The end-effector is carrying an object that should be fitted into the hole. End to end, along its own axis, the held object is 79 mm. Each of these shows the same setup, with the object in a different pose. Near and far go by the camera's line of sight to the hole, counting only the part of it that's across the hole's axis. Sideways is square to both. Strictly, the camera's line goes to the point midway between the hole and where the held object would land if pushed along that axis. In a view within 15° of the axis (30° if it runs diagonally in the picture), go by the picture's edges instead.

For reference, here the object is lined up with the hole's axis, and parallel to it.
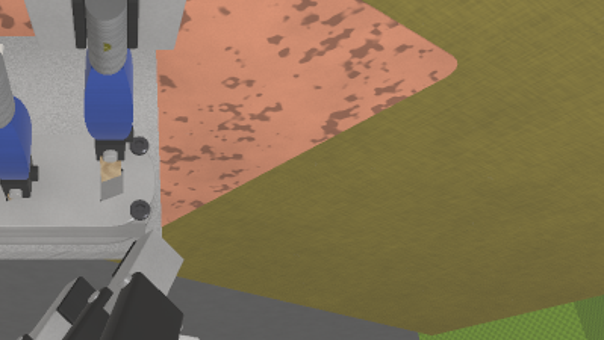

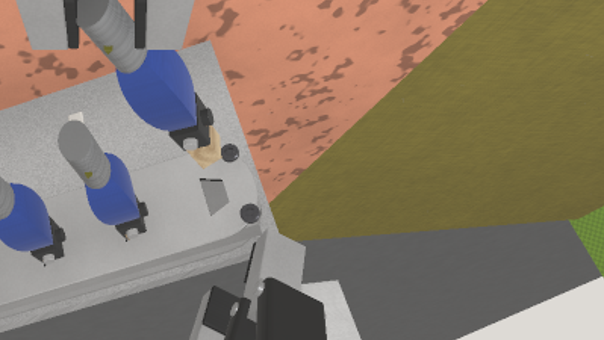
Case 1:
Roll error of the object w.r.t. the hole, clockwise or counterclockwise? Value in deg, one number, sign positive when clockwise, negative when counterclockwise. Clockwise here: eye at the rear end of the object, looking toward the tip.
12.0

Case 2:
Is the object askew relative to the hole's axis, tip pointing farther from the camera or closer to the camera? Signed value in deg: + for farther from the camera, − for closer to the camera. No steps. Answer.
-4.1

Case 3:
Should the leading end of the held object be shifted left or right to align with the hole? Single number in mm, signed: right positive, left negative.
-3.8

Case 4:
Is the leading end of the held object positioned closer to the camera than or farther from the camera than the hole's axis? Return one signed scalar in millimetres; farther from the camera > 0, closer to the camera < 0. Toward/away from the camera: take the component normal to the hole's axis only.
1.8

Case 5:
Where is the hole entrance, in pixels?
(215, 193)

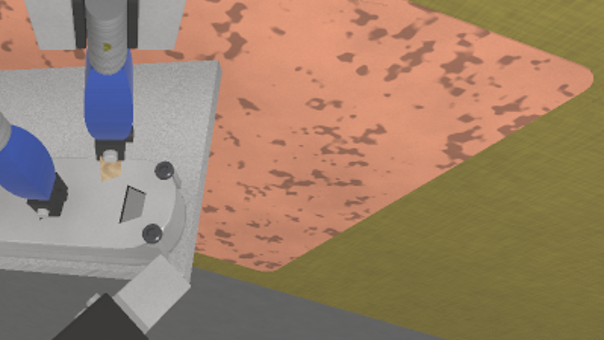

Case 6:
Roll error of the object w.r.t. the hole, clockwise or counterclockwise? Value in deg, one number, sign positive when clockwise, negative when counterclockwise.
-11.4

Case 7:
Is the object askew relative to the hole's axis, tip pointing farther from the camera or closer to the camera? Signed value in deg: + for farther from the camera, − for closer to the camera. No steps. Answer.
12.5

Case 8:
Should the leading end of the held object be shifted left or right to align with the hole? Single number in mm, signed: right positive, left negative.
-1.3

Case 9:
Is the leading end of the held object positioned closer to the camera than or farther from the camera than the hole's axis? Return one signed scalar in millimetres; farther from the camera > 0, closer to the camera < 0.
1.8

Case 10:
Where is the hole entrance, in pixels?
(133, 204)

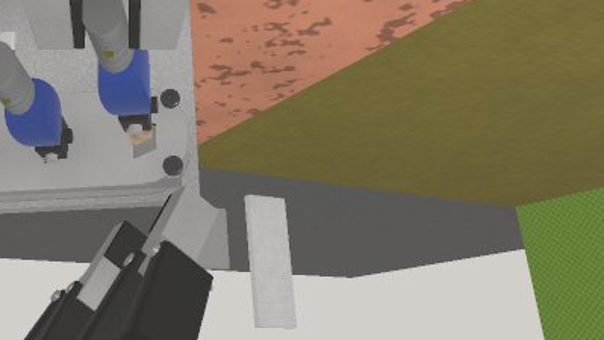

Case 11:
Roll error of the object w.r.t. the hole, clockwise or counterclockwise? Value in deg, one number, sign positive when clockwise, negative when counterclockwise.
0.0

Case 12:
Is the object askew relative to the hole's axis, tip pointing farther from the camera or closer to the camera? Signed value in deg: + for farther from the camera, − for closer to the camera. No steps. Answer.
0.0

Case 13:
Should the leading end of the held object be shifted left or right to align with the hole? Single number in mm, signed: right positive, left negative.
-0.3

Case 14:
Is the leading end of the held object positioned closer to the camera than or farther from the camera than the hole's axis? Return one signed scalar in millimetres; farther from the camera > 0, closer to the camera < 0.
0.4

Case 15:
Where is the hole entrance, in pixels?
(144, 137)

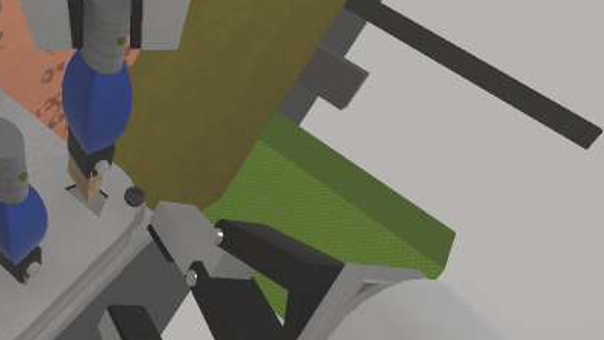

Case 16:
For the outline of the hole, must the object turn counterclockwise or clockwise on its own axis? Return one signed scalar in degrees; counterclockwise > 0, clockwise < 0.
18.0

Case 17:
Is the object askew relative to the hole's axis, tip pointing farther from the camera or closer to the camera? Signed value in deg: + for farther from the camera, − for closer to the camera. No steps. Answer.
-2.1

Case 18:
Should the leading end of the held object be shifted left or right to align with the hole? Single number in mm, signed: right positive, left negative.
1.4

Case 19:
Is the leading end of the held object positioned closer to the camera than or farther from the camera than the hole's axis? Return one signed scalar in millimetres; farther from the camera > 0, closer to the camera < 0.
1.3

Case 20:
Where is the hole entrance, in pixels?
(89, 195)
